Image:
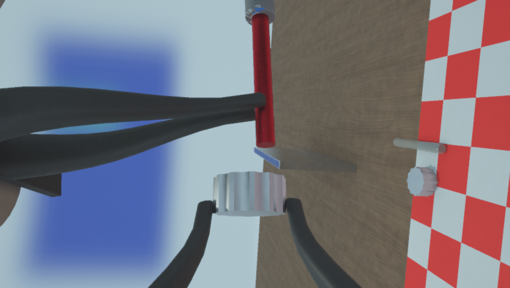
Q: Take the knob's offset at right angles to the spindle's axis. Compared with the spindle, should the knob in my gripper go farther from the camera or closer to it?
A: It should go closer to the camera.

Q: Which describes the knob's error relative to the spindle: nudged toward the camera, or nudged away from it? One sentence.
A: It's nudged away from the camera.

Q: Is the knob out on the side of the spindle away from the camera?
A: Yes

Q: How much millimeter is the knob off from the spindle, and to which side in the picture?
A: 7 mm to the left

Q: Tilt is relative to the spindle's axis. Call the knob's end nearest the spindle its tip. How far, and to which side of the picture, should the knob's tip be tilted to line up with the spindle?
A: 2° to the left

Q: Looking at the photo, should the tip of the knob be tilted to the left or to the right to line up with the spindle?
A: To the left.

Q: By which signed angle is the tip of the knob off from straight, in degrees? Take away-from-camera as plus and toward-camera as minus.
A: -2°

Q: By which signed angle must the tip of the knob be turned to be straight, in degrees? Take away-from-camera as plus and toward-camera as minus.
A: +2°
